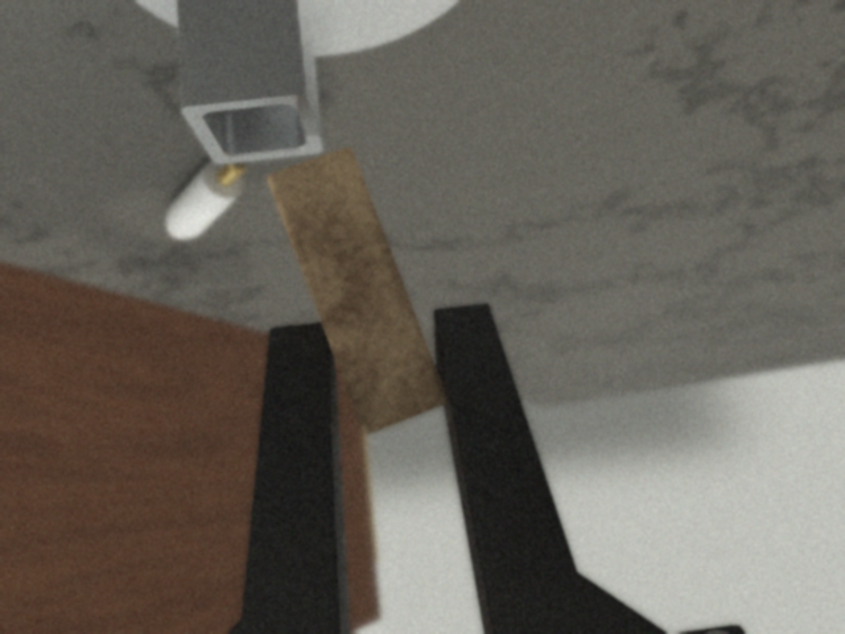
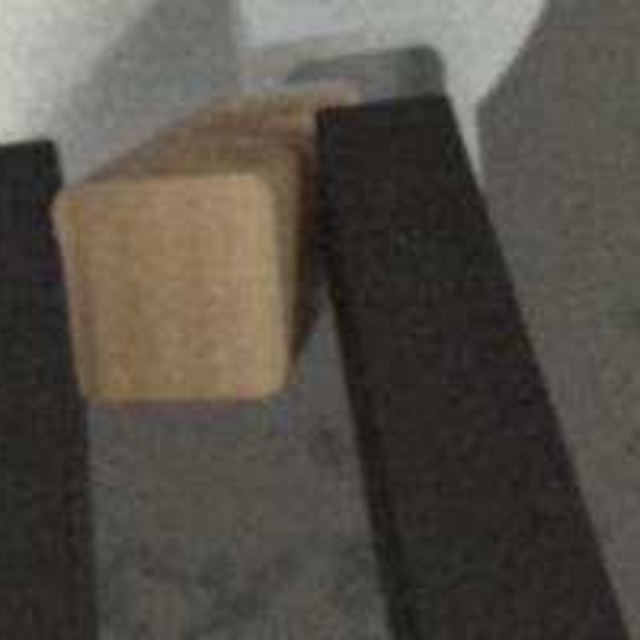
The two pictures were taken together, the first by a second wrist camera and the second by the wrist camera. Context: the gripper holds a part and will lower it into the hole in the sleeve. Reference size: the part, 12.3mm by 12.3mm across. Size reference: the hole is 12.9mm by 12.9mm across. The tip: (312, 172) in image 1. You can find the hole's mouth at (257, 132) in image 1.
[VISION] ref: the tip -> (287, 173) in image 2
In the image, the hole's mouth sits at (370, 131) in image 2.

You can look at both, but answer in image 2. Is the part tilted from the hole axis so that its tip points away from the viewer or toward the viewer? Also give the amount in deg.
15 degrees away

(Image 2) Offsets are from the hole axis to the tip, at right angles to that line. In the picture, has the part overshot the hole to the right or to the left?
It has overshot to the left.

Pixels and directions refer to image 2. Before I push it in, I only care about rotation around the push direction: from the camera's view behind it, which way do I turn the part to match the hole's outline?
Counterclockwise

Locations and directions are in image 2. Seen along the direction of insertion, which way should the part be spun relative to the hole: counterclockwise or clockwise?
It should be spun counterclockwise.

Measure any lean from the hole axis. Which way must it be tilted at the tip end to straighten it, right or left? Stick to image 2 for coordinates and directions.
left

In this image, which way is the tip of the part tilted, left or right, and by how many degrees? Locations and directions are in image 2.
Right, 11 degrees
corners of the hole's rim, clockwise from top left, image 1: (199, 114), (293, 103), (308, 148), (225, 157)
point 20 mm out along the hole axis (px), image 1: (266, 262)
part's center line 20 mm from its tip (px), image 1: (362, 302)
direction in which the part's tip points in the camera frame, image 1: [-0.36, -0.93, 0.03]
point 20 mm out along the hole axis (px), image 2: (411, 221)
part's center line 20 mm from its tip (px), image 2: (233, 226)
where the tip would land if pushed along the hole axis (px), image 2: (279, 143)
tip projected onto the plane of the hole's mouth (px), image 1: (308, 126)

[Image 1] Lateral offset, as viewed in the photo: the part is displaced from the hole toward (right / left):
Right
